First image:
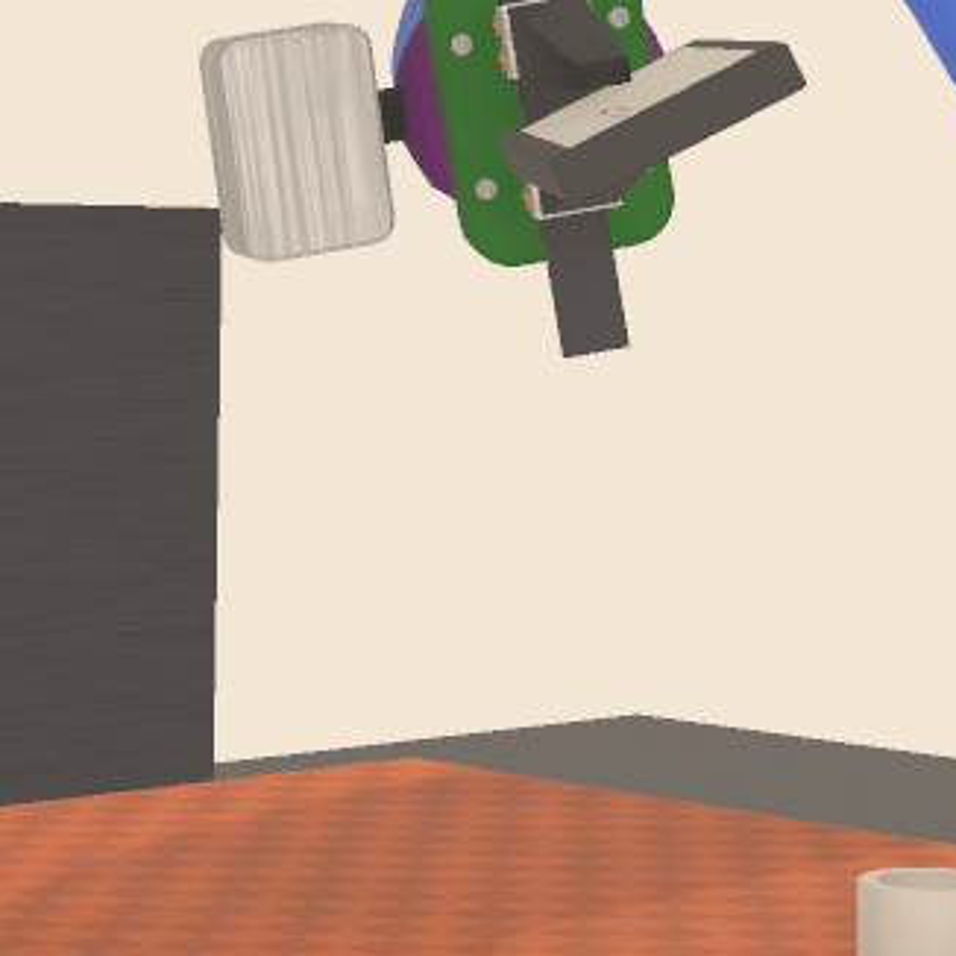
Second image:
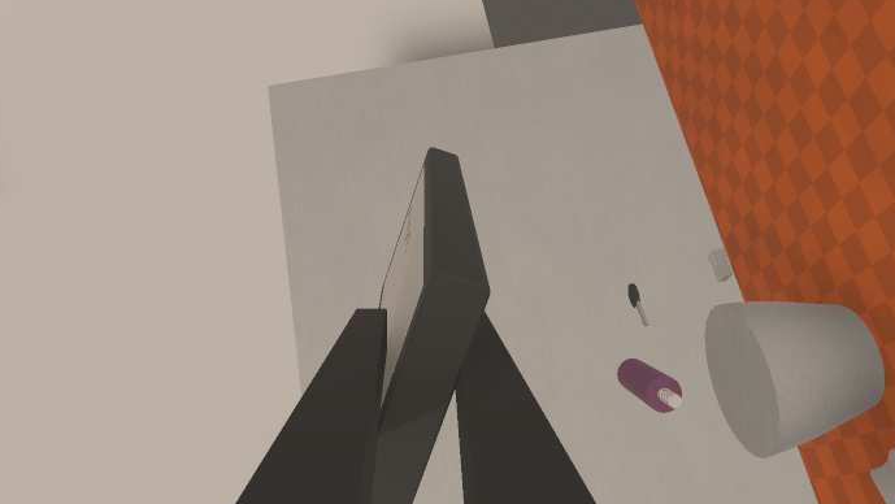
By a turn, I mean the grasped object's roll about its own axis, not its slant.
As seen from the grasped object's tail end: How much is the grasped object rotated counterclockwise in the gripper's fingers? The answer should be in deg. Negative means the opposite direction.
-17

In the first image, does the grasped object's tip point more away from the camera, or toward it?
toward
